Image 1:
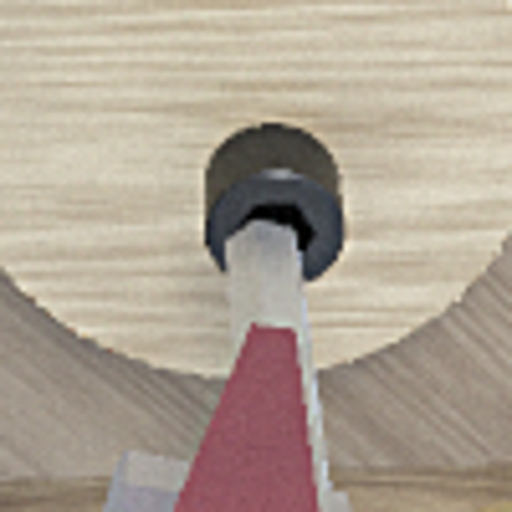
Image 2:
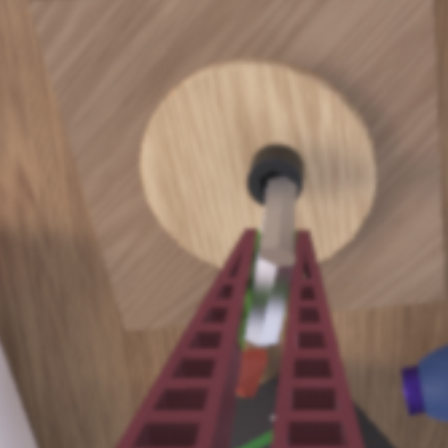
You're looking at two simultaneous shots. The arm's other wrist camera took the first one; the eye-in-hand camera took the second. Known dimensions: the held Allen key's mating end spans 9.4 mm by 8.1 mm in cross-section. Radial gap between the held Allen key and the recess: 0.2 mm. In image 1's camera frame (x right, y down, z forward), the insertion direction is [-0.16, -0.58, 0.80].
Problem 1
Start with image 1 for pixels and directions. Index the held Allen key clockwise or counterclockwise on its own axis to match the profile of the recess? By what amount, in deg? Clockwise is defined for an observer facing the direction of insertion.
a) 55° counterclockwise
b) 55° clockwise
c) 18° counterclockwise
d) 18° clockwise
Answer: c
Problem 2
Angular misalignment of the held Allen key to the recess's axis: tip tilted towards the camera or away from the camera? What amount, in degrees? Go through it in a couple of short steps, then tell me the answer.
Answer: If it were straight, the held Allen key would be seen about 32° from end-on
It's seen about 34° from end-on
Its tail end leans 34 - 32 = 2° away from the camera, so its tip points towards the camera
Final answer: Towards, 2°
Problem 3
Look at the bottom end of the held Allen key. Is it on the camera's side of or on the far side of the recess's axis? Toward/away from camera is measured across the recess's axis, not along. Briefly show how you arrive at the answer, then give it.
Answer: Image 1: tip at (263, 249), recess at (275, 234)
Image 2: tip at (281, 189), recess at (274, 185)
Let g be the gap along the axis, d the offset away from image 1's camera, and s the offset to the right in image 1
s ≈ -1.6 mm
In image 1 it looks 1.7 mm out along the axis: 0.52 g + 0.85 d + 0.01 s = 1.7
In image 2 it looks 0.9 mm out along the axis: 0.43 g - 0.32 d - 0.85 s = 0.9
Solving: g = 0.3 mm, d = 1.8 mm
Final answer: Far side
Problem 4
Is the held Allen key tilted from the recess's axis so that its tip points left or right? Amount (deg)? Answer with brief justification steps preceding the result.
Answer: Tip at (263, 249)
10 mm back along its center line: (267, 297)
If it were straight, that would be at (265, 295)
The difference has a component of 2.0 px right
At about 8.86 px/mm, that's 2.0 / 8.86 = 0.2 mm
Its tail end leans asin(0.2 / 10) = 1° that way, so its tip points left
Final answer: Left, 1°
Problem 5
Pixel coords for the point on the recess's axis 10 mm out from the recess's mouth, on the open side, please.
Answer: (278, 280)
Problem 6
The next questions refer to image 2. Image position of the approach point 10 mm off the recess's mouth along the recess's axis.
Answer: (271, 200)
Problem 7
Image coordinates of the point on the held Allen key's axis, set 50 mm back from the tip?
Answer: (273, 275)
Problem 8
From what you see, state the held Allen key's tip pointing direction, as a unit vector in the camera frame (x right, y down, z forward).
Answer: [-0.11, -0.44, 0.89]
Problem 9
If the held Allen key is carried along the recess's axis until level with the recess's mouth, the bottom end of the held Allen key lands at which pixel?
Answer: (281, 189)
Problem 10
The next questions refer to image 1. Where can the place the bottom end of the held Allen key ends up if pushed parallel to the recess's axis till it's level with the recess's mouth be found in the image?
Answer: (262, 247)
